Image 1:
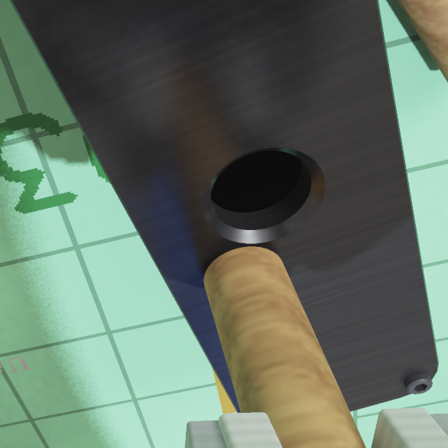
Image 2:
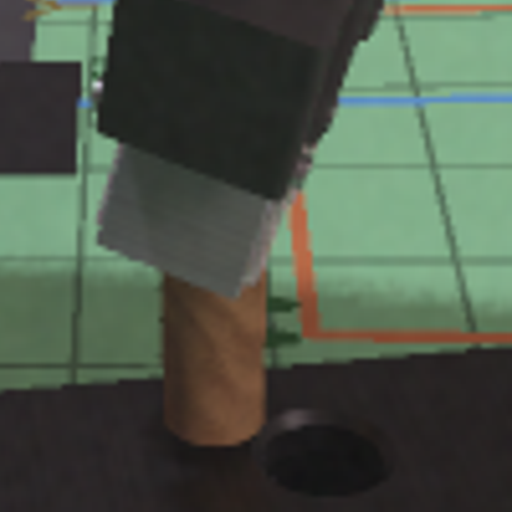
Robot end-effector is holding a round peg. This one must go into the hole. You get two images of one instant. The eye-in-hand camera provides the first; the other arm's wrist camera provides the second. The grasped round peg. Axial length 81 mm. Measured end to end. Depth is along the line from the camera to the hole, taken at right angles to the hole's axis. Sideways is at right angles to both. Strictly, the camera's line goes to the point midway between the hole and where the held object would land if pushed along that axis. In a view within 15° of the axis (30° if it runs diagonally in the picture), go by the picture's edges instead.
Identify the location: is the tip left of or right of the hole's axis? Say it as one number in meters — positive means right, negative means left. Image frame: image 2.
-0.0161

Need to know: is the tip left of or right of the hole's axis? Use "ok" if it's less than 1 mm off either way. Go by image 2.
left

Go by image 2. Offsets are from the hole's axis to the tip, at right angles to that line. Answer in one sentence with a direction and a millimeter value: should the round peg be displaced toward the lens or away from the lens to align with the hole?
It should be displaced 4.7 mm toward the lens.

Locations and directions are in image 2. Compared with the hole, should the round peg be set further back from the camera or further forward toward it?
Further forward
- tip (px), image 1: (242, 272)
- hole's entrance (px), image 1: (263, 198)
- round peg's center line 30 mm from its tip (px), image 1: (296, 420)
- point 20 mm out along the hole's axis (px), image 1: (304, 283)
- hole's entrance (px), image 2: (323, 451)
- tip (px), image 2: (213, 420)
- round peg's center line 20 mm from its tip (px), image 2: (213, 309)
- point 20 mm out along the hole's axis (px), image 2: (327, 339)
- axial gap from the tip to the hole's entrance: 0.0012 m
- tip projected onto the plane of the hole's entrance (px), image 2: (213, 426)
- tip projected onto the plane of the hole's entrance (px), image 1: (240, 268)
